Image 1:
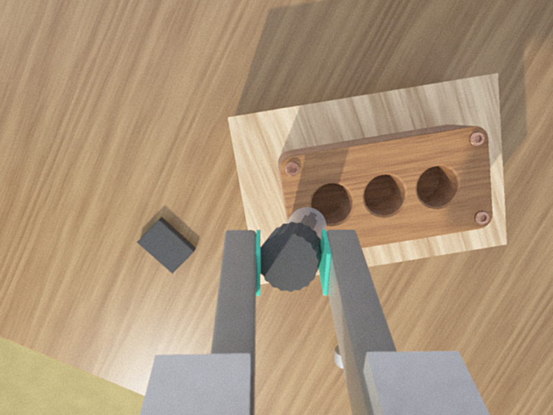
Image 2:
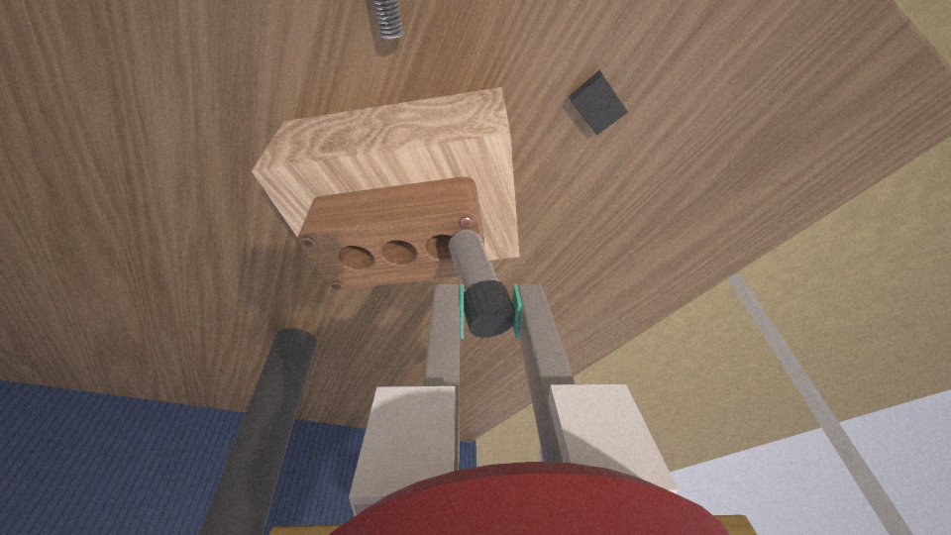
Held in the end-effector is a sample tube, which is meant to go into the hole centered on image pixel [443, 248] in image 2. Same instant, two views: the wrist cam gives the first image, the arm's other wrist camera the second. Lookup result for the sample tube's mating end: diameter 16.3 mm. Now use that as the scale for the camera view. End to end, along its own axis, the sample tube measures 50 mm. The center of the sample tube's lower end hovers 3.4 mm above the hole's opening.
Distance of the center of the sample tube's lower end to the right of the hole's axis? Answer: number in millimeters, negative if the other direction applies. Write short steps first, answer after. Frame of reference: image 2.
Leading end at (464, 241), hole at (443, 248)
Gap along the axis ≈ 3.4 mm
Pushed straight in, it lands at (464, 236)
Its miss has a component of 21.0 px right
Scale that way ≈ 1.97 px/mm
Offset = 21.0 / 1.97 = 10.7 mm
Answer: 10.7
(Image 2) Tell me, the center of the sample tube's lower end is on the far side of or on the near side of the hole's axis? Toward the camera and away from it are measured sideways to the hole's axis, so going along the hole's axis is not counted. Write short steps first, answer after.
Image 2: leading end at (464, 241), hole at (443, 248)
Image 1: leading end at (307, 225), hole at (332, 204)
Let g be the gap along the axis, d the offset away from image 2's camera, and s the offset to the right in image 2
s ≈ 10.7 mm
In image 2 it looks -4.1 mm out along the axis: 0.71 g + 0.7 d - 0.03 s = -4.1
In image 1 it looks 0.7 mm out along the axis: 0.25 g - 0.74 d - 0.63 s = 0.7
Solving: g = 3.4 mm, d = -8.9 mm
Answer: near side
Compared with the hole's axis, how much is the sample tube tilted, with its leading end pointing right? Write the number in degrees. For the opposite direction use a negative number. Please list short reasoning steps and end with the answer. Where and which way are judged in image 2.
Leading end at (464, 241)
30 mm back along its center line: (480, 286)
If it were straight, that would be at (464, 288)
The difference has a component of 15.6 px right
At about 2.26 px/mm, that's 15.6 / 2.26 = 6.9 mm
Its back end leans asin(6.9 / 30) = 13° that way, so its leading end points left
Answer: -13
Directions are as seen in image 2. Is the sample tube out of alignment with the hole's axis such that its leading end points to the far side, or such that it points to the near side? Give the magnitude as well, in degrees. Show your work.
Leading end at (464, 241)
30 mm back along its center line: (480, 286)
If it were straight, that would be at (464, 288)
The difference has a component of 0.7 px to the near side
At about 1.42 px/mm, that's 0.7 / 1.42 = 0.5 mm
Its back end leans asin(0.5 / 30) = 1° that way, so its leading end points to the far side
Answer: far side, 1°
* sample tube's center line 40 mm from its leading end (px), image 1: (292, 253)
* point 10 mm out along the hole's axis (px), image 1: (335, 208)
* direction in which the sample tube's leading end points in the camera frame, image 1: [0.20, -0.21, 0.96]
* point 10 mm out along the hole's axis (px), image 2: (442, 262)
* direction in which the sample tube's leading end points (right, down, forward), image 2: [-0.26, -0.72, 0.65]
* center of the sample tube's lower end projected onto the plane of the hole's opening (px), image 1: (306, 223)
